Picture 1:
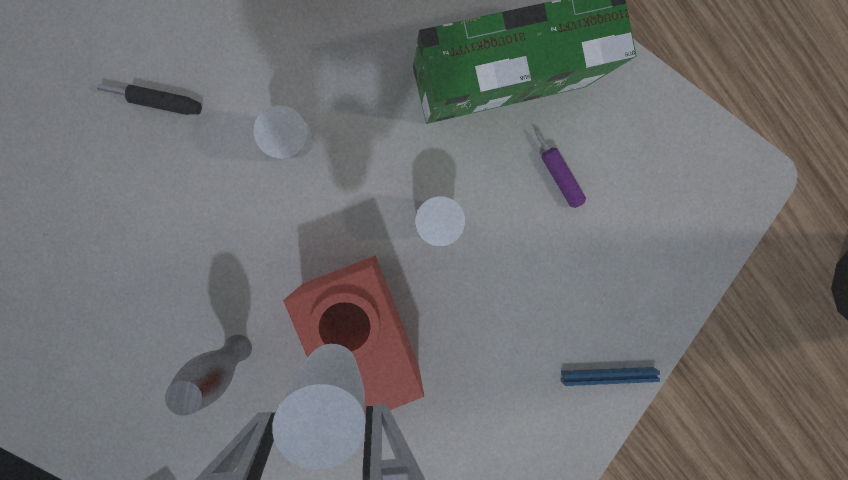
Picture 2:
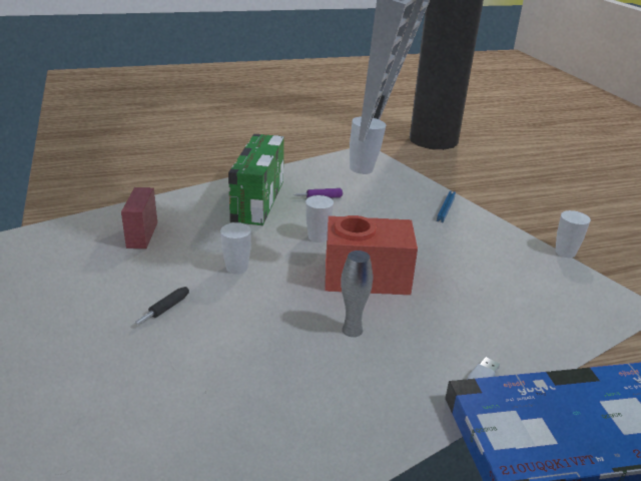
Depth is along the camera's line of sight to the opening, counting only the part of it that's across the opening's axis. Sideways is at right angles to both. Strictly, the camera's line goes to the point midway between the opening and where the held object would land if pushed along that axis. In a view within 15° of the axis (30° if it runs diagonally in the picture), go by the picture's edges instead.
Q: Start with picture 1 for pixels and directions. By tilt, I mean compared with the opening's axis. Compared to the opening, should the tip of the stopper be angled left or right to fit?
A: Right.
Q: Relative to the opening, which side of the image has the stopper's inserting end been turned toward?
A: Left
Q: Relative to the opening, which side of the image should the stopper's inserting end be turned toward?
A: Right
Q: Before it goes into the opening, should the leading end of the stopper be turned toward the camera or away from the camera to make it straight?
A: away
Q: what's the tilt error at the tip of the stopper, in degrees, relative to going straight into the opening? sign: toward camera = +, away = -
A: +3°
